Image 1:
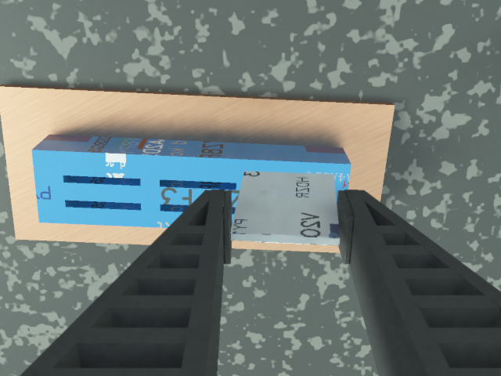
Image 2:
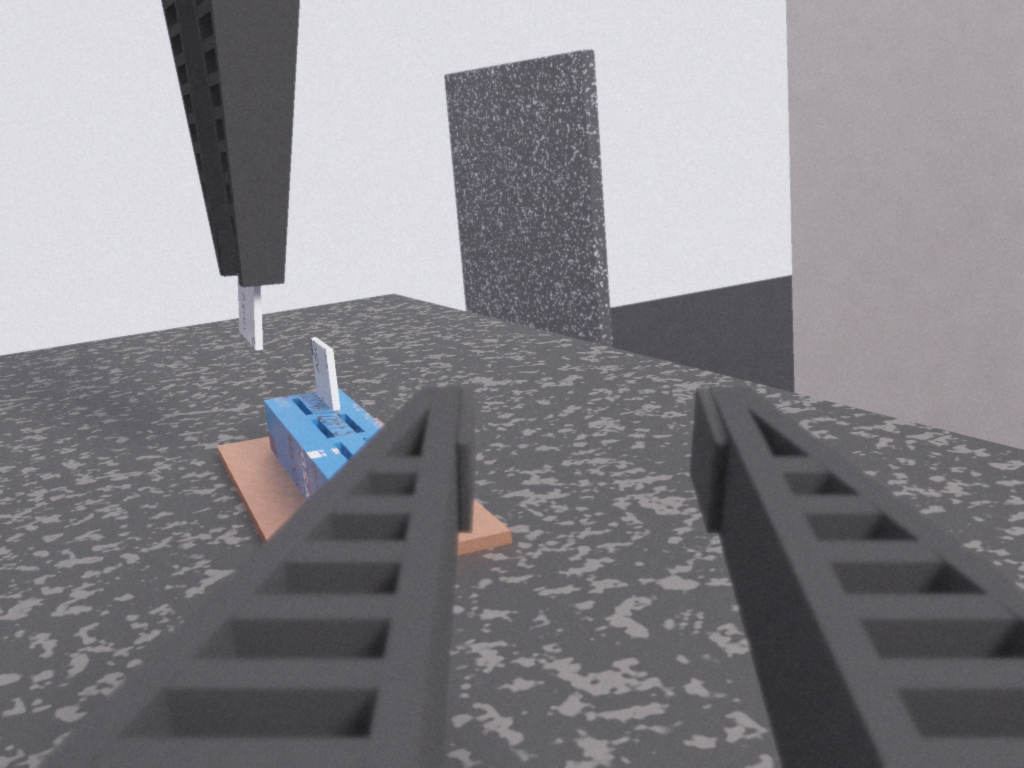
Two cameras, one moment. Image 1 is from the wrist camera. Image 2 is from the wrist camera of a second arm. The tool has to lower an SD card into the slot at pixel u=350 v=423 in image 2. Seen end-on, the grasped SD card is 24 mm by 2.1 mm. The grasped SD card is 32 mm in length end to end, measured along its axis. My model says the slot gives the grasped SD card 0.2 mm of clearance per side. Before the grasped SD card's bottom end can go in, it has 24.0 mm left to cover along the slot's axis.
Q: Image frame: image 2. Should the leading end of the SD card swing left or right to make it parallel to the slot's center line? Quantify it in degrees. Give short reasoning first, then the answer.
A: Leading end at (250,340)
10 mm back along its center line: (249,308)
If it were straight, that would be at (246,308)
The difference has a component of 3.5 px right
At about 3.4 px/mm, that's 3.5 / 3.4 = 1.0 mm
Its tail end leans asin(1.0 / 10) = 6° that way, so its leading end points left
Final answer: 6 deg right
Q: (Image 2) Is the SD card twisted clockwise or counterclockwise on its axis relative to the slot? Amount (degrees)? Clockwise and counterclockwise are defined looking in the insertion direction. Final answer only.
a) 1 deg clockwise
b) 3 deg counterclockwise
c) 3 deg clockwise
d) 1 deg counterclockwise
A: b
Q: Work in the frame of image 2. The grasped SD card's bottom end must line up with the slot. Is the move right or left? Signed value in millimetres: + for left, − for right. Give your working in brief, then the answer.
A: Leading end at (250,340), slot at (350,423)
Gap along the axis ≈ 24.0 mm
Pushed straight in, it lands at (261,416)
Its miss has a component of 88.0 px left
Scale that way ≈ 3.37 px/mm
Offset = 88.0 / 3.37 = 26.1 mm
Final answer: -26.1
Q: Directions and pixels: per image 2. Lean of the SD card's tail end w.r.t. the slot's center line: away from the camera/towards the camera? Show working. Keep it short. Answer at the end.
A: If it were straight, the SD card would be seen about 80° from end-on
It's seen about 76° from end-on
Its tail end leans 80 - 76 = 4° towards the camera, so its leading end points away from the camera
Final answer: towards
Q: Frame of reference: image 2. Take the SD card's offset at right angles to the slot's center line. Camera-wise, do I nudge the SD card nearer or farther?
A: nearer
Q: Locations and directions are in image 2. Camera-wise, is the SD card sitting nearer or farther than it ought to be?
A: farther
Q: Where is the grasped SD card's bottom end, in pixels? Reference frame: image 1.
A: (288,175)
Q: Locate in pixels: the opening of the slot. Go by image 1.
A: (197,209)
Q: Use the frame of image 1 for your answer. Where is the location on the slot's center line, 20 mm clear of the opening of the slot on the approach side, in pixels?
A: (192,237)
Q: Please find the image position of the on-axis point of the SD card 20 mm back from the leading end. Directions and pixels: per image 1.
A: (286,212)
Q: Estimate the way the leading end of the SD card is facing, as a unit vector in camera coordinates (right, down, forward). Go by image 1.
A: [0.09, -0.46, 0.89]
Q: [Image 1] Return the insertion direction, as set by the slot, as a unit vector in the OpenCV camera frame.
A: [0.00, -0.38, 0.93]
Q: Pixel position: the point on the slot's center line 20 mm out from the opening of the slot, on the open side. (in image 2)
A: (343,356)
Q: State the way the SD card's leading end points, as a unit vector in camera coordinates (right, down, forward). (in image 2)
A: [-0.04, 0.96, 0.28]
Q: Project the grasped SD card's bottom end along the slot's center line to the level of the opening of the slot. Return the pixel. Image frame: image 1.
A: (283,148)
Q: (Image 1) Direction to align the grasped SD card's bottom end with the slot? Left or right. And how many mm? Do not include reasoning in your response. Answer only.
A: 26.5 mm left
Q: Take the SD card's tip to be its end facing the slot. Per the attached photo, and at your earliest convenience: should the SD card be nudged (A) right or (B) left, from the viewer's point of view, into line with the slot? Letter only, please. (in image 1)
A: B
